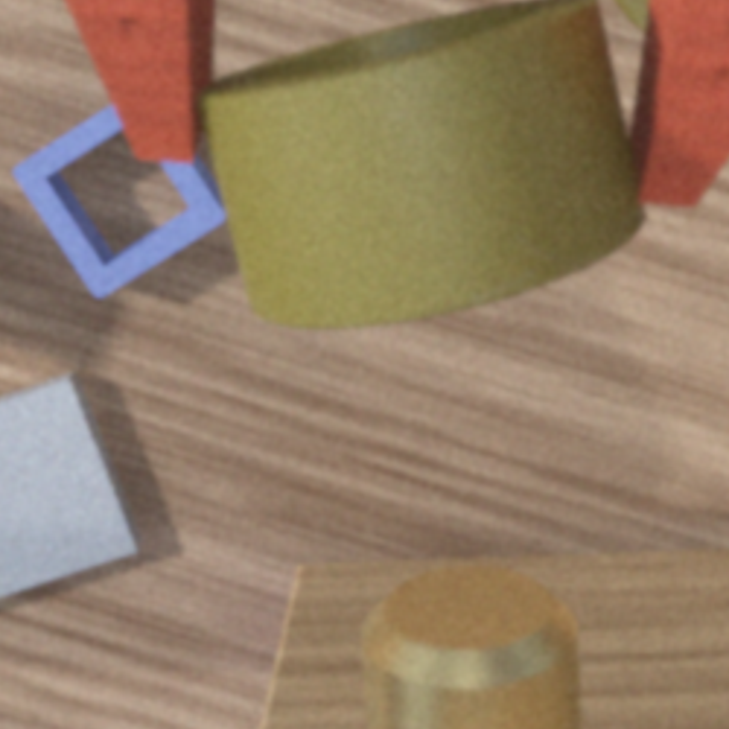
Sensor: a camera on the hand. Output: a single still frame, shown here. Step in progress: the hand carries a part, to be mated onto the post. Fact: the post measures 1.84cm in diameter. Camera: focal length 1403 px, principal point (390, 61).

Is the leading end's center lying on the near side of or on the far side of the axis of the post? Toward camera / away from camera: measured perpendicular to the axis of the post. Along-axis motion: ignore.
near side
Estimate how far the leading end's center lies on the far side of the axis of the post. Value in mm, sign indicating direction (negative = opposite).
-2.3
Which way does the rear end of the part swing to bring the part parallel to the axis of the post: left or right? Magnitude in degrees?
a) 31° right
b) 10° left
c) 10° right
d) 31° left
c
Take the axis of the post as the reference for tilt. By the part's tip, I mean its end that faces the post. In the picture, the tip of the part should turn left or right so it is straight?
left
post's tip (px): (467, 605)
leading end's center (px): (447, 256)
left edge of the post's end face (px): (383, 609)
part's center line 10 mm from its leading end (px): (418, 137)
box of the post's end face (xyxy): [383, 565, 552, 650]
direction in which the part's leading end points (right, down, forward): [0.23, 0.97, 0.10]
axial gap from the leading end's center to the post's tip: 31.0 mm
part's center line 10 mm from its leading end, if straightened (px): (440, 134)
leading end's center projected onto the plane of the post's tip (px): (467, 619)
